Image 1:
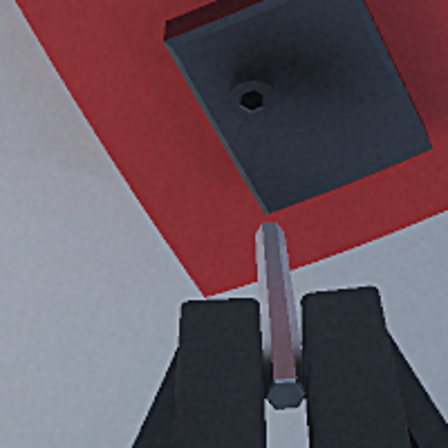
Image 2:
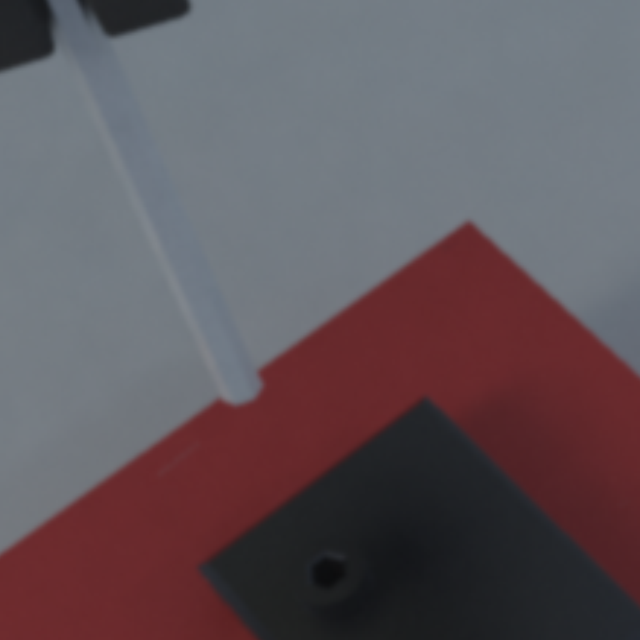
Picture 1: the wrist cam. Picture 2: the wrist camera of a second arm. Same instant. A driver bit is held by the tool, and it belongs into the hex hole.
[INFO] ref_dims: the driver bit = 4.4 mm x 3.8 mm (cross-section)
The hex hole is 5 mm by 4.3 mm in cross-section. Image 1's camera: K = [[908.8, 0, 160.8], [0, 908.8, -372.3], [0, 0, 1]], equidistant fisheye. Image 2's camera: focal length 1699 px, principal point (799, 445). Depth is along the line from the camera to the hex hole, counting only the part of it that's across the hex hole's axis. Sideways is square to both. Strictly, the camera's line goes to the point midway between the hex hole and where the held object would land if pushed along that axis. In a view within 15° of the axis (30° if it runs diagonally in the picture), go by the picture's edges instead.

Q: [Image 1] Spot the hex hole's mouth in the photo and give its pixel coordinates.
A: (252, 101)
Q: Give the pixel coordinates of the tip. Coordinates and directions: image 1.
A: (269, 233)
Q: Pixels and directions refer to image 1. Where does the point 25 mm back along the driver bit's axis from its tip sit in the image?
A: (275, 290)
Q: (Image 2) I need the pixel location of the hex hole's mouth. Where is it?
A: (327, 570)
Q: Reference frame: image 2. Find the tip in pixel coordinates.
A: (243, 393)
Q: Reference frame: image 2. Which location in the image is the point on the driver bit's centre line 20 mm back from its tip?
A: (174, 240)
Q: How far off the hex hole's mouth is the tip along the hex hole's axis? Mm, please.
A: 42.0 mm
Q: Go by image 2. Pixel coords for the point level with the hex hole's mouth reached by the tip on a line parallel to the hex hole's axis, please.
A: (337, 563)
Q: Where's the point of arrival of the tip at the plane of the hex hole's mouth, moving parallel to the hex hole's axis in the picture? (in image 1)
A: (260, 98)
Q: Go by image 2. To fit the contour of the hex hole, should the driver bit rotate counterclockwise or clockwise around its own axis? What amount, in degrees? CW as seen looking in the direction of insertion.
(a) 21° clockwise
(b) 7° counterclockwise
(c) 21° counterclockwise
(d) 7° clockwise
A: c
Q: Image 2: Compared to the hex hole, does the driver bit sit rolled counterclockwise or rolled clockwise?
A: clockwise
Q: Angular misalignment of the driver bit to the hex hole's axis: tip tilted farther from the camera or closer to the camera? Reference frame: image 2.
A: closer
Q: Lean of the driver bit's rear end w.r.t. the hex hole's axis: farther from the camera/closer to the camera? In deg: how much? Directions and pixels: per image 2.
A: 22° farther
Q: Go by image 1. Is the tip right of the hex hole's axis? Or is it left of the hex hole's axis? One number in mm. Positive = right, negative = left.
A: 1.6
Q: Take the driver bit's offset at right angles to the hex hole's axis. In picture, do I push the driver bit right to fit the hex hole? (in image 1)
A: No
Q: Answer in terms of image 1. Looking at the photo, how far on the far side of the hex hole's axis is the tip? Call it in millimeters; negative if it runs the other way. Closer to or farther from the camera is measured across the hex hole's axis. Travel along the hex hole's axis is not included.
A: -0.5
